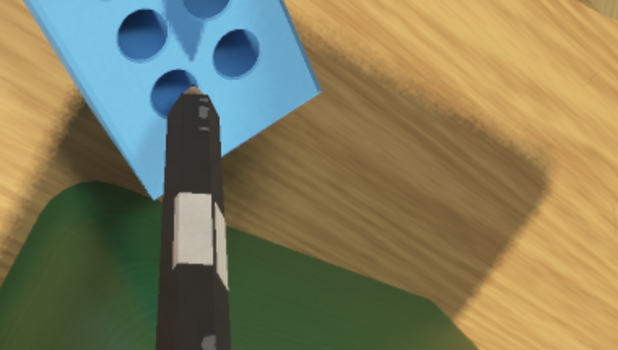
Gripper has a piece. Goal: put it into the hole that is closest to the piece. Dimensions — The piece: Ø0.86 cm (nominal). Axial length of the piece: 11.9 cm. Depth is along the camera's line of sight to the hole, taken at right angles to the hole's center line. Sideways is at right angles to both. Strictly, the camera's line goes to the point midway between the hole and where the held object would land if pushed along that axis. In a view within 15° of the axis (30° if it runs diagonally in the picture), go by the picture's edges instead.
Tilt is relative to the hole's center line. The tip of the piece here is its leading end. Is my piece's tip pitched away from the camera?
Yes.

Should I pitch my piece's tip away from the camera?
No.

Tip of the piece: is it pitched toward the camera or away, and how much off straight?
Away, 16°

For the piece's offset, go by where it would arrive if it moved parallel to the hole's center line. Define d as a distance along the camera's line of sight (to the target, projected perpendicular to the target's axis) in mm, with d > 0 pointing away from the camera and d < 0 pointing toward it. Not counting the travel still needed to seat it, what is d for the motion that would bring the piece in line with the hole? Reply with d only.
1.4

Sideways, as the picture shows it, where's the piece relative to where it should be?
Too far right

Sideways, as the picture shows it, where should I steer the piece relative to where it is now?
Further left

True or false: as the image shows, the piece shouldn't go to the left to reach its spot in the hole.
False

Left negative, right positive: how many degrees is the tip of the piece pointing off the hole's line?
15°

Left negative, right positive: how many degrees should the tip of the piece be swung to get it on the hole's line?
-15°

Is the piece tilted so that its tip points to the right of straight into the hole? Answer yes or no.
yes
